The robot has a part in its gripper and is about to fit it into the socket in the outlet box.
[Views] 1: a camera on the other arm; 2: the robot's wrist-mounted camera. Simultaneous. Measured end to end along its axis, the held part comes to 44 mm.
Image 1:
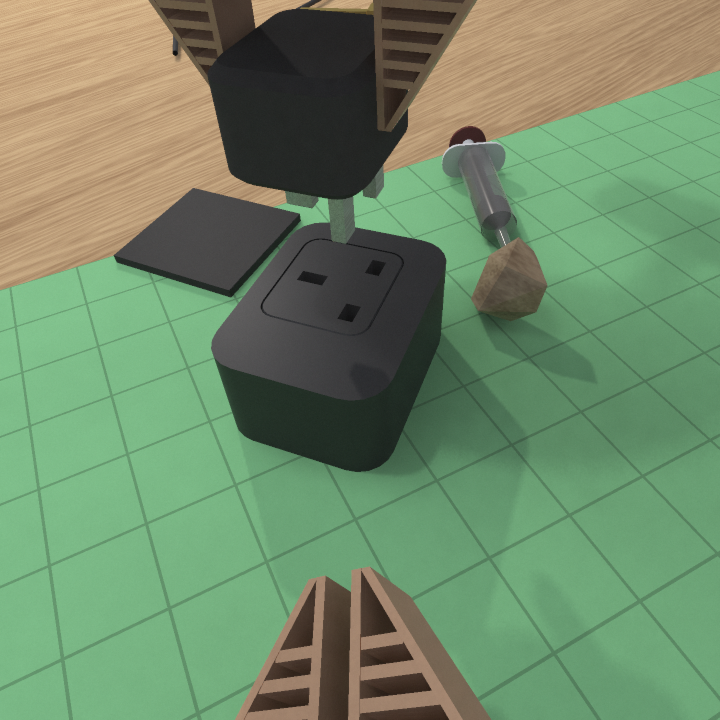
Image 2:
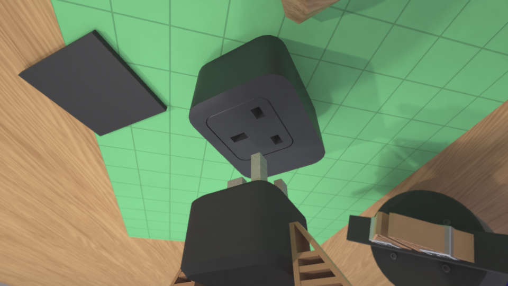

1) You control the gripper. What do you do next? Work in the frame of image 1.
It's lined up and straight, so guide it straight in.
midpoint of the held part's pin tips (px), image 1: (327, 208)
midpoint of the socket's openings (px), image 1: (334, 283)
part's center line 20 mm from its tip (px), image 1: (320, 139)
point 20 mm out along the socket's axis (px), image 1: (328, 229)
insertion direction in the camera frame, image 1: [0.04, 0.68, 0.74]
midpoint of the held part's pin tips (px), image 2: (251, 176)
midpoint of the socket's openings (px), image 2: (251, 133)
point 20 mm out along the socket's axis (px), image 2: (251, 164)
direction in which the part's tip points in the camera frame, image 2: [0.00, -0.76, 0.65]
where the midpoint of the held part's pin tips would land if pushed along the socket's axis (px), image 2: (251, 132)
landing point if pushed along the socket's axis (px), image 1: (334, 282)
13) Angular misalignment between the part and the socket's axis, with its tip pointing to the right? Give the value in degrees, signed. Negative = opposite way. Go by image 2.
0.0
